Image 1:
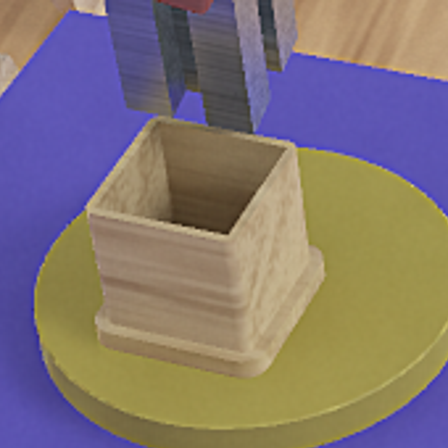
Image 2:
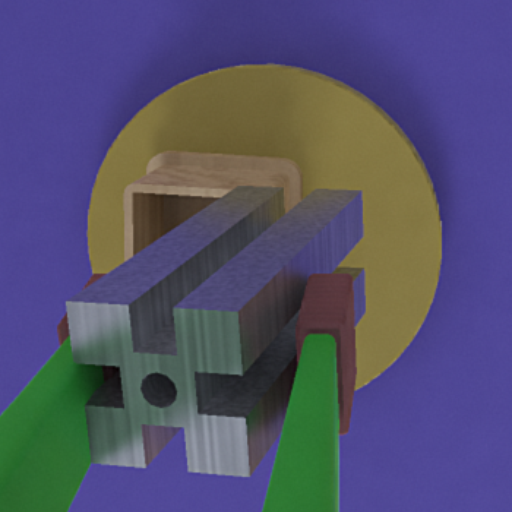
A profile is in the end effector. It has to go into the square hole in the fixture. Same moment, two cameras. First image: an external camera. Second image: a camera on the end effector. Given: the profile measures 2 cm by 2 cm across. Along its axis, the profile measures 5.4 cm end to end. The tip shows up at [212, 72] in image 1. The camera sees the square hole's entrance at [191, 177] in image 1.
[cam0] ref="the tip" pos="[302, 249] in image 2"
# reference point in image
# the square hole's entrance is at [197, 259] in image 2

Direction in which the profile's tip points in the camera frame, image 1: [0.03, 0.51, 0.86]
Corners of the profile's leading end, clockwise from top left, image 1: [172, 11], [298, 37], [254, 135], [126, 108]
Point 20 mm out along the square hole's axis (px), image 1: [173, 63]
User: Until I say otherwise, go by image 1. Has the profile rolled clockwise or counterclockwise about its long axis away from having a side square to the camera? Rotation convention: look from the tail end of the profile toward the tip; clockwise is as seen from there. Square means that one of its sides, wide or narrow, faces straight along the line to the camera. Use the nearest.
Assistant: Clockwise
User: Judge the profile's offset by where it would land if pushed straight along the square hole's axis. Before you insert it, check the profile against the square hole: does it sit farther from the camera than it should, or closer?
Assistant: Farther
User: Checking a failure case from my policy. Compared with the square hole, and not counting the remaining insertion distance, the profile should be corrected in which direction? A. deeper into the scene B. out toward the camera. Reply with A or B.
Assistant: B
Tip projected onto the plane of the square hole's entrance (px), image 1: [217, 101]
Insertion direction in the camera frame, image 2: [0.00, -0.25, 0.97]
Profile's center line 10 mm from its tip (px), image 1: [204, 24]
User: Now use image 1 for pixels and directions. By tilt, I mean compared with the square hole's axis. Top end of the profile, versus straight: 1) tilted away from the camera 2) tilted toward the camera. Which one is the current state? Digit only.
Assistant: 2
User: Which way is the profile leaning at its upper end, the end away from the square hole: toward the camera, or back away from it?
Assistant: Toward the camera
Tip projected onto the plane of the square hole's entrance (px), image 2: [306, 242]
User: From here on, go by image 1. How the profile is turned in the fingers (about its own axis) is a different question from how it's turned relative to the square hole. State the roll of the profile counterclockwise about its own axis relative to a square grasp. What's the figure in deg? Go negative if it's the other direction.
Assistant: 0
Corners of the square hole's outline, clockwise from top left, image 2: [132, 192], [263, 200], [260, 325], [133, 317]
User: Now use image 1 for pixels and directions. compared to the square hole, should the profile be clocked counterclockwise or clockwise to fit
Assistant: clockwise
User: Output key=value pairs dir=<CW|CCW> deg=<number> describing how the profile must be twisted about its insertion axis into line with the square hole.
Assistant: dir=CW deg=4
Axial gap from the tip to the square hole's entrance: 5.2 mm
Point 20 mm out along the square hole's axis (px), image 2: [167, 291]
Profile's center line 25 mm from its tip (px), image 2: [248, 302]
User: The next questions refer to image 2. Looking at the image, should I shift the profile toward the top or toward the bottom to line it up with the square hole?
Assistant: Shift it toward the bottom of the image.
